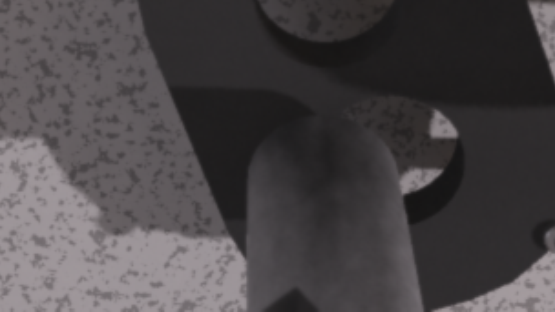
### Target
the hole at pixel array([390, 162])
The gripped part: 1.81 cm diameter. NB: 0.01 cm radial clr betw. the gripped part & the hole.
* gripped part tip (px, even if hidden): [322, 172]
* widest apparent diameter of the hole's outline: 148 px
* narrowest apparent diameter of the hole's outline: 130 px
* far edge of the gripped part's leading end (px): [328, 223]
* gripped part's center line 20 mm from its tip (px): [330, 275]
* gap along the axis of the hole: 4 mm
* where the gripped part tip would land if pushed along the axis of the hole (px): [321, 157]
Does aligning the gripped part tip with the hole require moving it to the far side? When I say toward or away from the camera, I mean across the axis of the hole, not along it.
yes
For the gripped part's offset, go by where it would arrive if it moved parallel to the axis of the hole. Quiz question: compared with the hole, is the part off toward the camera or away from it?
Toward it
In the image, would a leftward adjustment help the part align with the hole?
No
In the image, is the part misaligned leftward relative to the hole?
Yes
